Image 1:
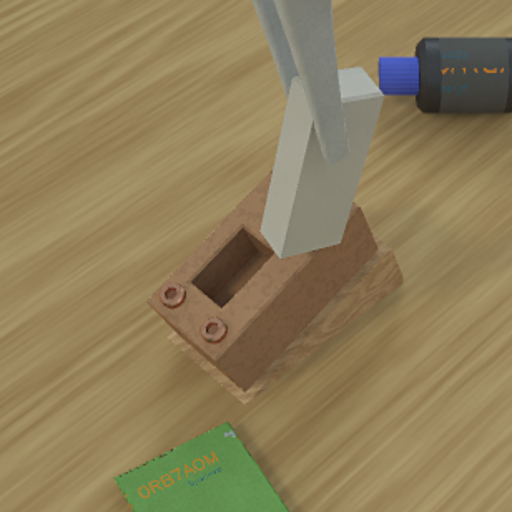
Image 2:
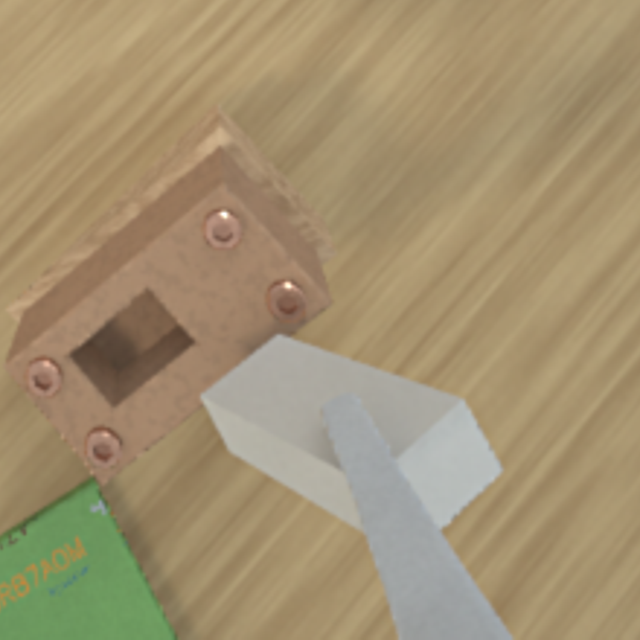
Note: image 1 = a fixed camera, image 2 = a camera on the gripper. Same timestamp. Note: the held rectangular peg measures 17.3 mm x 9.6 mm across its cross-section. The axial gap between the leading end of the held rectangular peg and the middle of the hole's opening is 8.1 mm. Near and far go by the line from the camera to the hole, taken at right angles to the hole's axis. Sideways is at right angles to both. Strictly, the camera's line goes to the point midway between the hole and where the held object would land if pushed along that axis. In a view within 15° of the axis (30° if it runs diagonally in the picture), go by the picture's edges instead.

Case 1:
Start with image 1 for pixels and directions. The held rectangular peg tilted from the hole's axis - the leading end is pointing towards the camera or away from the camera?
Towards
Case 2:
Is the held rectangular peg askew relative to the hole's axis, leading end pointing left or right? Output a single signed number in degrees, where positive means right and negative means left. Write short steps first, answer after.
Leading end at [300, 239]
30 mm back along its center line: [325, 140]
If it were straight, that would be at [261, 170]
The difference has a component of 71.8 px right
At about 4.57 px/mm, that's 71.8 / 4.57 = 15.7 mm
Its back end leans asin(15.7 / 30) = 32° that way, so its leading end points left
So: -32
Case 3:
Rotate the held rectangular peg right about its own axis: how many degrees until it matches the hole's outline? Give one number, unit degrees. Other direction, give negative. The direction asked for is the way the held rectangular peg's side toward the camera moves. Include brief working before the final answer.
Across its leading end, its midline runs from [272, 246] to [327, 232]
Matched to the hole, that would run from [276, 251] to [322, 227]
So it's rolled about 14° left
So: 14
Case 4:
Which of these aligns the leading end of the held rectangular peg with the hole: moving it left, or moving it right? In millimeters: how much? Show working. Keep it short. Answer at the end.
Leading end at [300, 239], hole at [231, 266]
Gap along the axis ≈ 8.1 mm
Pushed straight in, it lands at [309, 255]
Its miss has a component of 71.3 px right
Scale that way ≈ 3.95 px/mm
Offset = 71.3 / 3.95 = 18.1 mm
So: Left, 18.1 mm
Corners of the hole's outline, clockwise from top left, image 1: [242, 226], [274, 251], [221, 307], [189, 281]
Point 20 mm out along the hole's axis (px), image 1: [202, 226]
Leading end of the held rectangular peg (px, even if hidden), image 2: [252, 390]
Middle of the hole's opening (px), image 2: [130, 350]
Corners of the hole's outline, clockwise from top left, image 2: [67, 357], [148, 290], [195, 344], [113, 410]
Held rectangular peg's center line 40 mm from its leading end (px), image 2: [415, 467]
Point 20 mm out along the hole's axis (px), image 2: [123, 414]
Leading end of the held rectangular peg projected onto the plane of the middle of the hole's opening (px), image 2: [249, 365]
